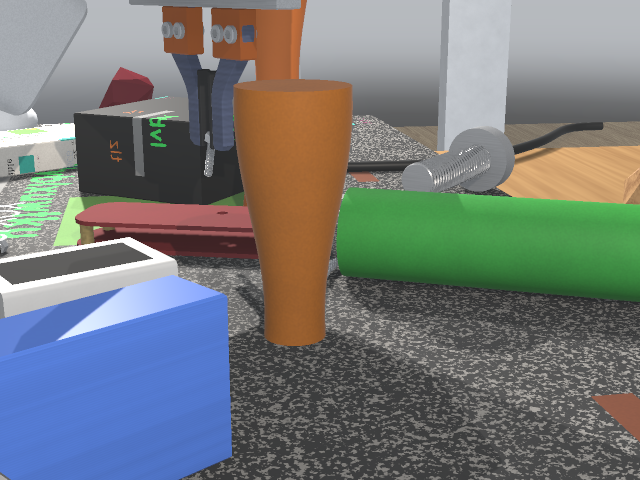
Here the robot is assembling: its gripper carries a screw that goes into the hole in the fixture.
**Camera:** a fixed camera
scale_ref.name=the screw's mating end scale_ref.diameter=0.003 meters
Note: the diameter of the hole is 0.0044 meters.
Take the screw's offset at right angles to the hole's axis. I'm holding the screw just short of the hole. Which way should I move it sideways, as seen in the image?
Right.

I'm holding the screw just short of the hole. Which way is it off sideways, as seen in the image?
Left.

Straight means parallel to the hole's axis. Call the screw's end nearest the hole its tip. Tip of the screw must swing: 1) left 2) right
2

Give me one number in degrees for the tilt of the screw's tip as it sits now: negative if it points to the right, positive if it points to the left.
+7°

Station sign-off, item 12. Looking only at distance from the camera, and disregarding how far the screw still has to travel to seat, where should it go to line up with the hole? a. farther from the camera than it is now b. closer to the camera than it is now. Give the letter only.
a
